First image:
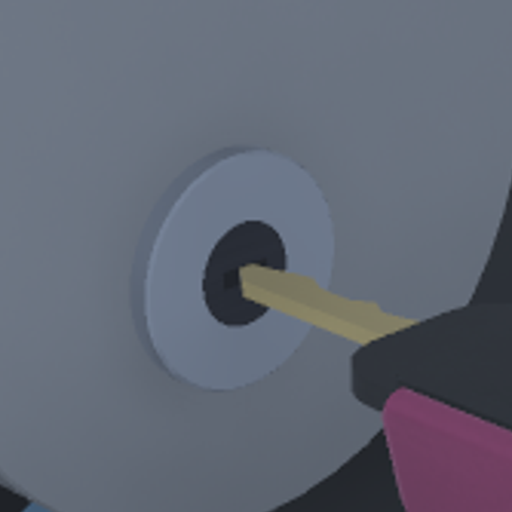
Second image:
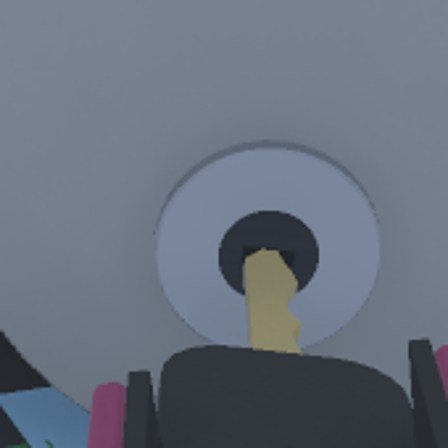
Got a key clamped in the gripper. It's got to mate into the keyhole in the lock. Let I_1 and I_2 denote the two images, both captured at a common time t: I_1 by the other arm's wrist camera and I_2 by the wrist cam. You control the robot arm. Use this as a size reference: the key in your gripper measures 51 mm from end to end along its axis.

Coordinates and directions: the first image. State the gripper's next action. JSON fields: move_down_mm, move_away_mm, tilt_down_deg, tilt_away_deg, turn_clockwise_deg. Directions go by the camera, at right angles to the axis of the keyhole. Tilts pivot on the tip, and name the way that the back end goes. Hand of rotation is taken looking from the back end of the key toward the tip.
{"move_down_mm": 0.0, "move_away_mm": 0.0, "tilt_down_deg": 0, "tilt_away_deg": 0, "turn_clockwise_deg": 0}
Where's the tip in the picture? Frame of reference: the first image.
(246,274)
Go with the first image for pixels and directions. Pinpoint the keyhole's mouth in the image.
(245,274)
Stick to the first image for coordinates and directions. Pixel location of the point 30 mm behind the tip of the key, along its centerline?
(441,349)
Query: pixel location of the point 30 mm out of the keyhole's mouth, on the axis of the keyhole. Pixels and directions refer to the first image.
(439,350)
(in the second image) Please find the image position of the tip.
(268,256)
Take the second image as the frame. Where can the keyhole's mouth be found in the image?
(268,256)
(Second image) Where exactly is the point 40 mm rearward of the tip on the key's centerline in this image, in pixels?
(288,438)
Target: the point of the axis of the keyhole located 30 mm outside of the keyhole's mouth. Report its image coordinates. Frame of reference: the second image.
(281,384)
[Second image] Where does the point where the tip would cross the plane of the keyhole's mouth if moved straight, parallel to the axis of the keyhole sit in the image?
(268,256)
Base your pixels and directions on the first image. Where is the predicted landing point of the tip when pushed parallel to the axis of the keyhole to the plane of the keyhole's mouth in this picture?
(245,274)
